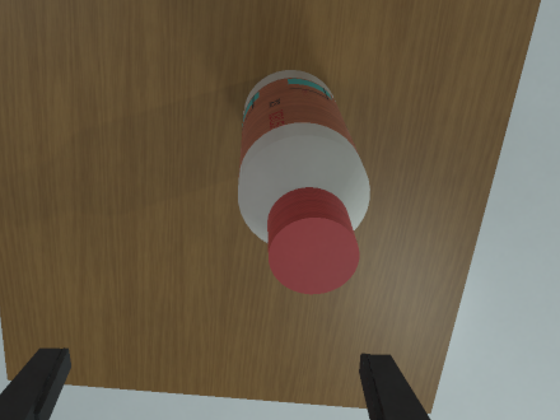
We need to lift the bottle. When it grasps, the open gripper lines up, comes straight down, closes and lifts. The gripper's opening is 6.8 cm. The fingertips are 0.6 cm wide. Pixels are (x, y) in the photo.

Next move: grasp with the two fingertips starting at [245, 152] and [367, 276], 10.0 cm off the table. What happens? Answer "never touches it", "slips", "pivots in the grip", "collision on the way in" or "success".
success
